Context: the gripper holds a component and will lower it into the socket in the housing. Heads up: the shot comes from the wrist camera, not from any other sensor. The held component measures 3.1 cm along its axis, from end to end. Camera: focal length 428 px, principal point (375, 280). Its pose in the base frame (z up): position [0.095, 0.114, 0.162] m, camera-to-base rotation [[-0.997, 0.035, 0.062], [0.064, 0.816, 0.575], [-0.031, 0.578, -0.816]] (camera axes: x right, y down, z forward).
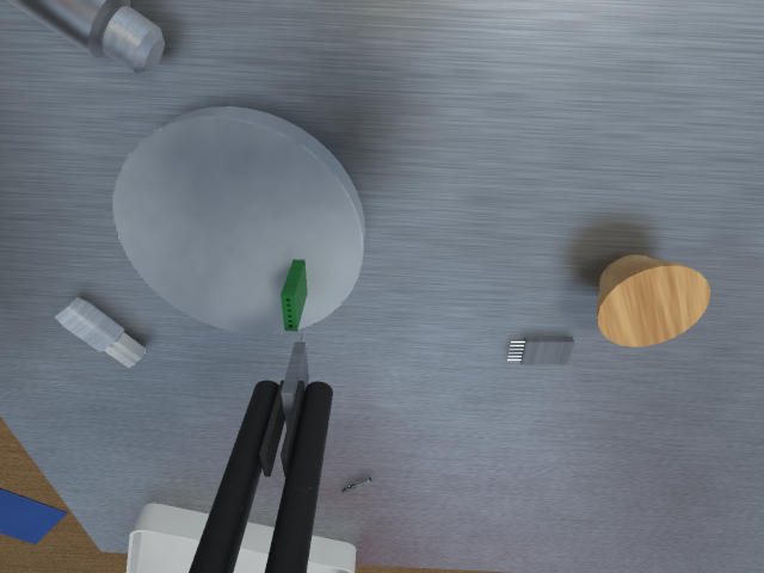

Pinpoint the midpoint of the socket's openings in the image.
(289, 313)
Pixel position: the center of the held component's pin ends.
(305, 346)
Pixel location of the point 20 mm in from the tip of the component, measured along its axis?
(295, 387)
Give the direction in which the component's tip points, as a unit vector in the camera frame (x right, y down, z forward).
[0.01, -0.51, 0.86]
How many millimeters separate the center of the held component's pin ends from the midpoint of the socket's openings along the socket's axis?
11.7 mm
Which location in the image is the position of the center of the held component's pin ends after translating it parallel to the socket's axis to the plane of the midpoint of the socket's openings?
(310, 325)
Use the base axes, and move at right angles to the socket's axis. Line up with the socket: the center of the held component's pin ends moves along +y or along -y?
-y
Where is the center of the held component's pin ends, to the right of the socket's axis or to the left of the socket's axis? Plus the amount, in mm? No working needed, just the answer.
8.8 mm right
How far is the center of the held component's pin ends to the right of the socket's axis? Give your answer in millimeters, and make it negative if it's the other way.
8.8
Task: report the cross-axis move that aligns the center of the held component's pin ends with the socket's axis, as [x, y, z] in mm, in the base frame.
[7.1, -5.9, 0.0]
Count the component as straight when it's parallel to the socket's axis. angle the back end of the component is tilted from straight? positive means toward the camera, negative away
+5°
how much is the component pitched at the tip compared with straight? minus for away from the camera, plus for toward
-5°
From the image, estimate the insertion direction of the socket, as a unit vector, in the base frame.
[0.00, 0.00, -1.00]
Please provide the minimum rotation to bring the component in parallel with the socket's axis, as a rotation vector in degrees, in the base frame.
[-4, 1, 0]
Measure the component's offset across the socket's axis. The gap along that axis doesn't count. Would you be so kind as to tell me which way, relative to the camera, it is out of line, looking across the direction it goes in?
Away from the camera
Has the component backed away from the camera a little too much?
Yes
